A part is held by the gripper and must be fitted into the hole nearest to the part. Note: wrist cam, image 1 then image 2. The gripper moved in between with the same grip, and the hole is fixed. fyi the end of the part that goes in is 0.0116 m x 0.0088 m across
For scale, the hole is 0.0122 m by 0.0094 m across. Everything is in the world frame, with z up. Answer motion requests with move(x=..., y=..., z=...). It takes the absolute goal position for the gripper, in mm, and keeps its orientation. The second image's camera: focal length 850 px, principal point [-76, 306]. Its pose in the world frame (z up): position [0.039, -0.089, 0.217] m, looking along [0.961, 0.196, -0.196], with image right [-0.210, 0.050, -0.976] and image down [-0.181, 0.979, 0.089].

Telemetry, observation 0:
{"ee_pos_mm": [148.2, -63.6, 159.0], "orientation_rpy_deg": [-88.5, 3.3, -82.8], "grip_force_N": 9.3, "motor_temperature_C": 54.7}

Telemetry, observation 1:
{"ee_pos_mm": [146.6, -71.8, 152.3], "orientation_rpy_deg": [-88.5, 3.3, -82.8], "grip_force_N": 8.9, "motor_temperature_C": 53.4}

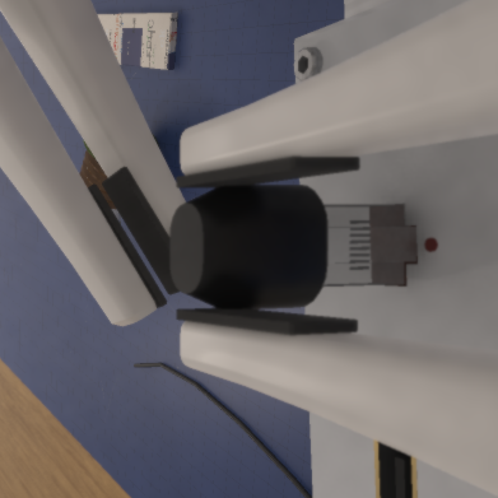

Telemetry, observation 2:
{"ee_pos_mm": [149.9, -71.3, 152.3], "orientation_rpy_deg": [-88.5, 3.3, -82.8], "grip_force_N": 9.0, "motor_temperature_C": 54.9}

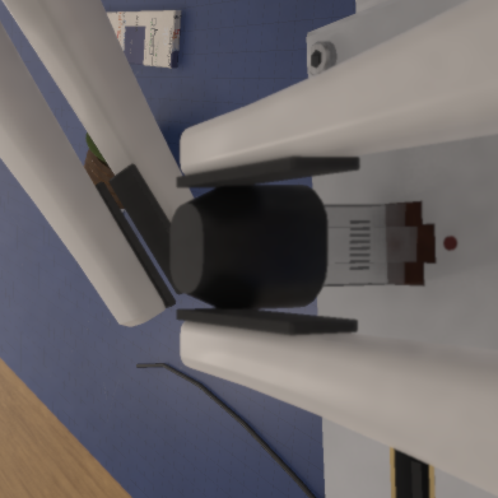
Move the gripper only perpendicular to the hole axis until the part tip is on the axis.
move(x=148.1, y=-71.5, z=152.3)
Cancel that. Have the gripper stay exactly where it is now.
move(x=149.9, y=-71.3, z=152.3)
